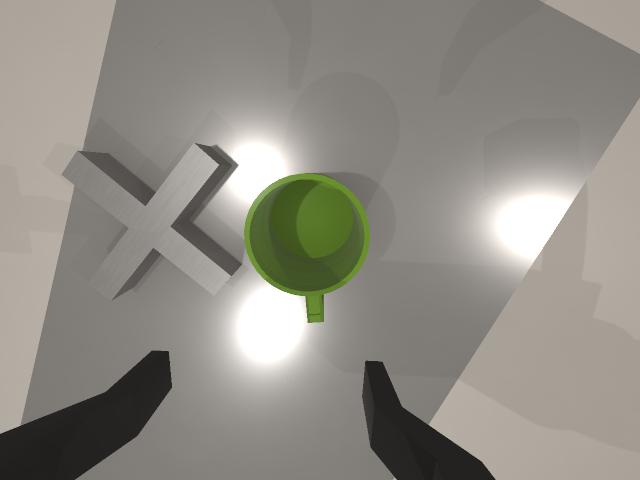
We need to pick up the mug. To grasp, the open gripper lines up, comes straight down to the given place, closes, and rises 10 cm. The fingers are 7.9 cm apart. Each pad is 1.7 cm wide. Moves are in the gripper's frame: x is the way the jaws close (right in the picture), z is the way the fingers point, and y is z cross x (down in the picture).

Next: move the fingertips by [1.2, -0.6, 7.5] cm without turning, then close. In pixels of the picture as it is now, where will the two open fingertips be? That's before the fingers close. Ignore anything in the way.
[248, 286] and [368, 292]

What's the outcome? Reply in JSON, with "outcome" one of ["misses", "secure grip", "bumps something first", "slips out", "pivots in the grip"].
{"outcome": "misses"}
